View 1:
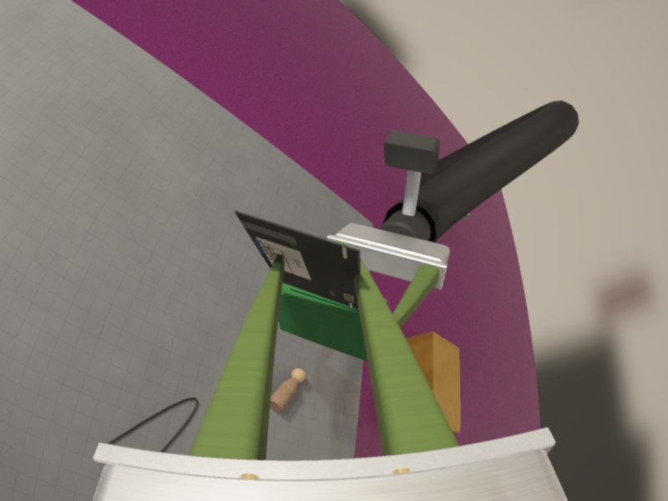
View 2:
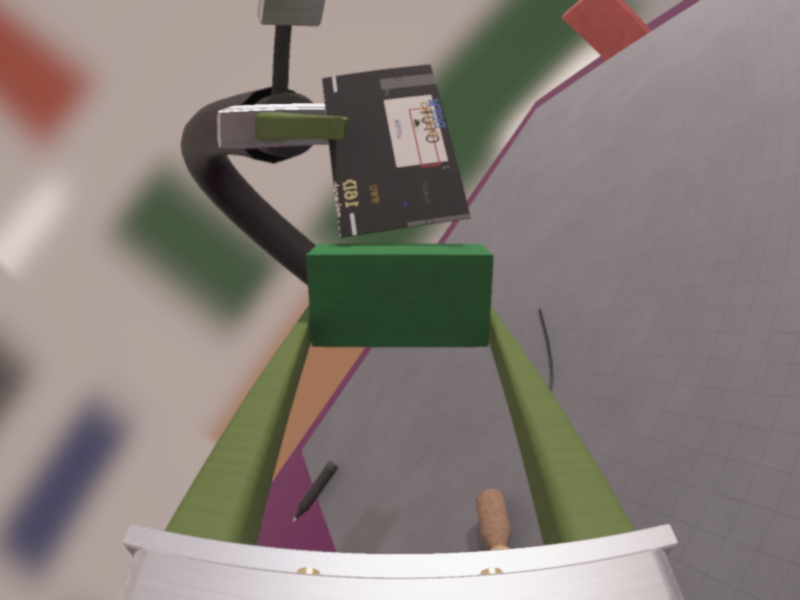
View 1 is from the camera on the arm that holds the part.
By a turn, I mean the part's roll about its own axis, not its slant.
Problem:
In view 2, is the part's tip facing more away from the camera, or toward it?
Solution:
Toward
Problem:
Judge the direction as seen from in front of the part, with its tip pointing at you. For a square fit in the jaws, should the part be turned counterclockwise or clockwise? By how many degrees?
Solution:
Clockwise, 24°
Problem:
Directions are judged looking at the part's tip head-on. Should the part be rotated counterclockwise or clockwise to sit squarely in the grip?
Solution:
Clockwise
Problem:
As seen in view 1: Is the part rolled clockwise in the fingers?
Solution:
Yes
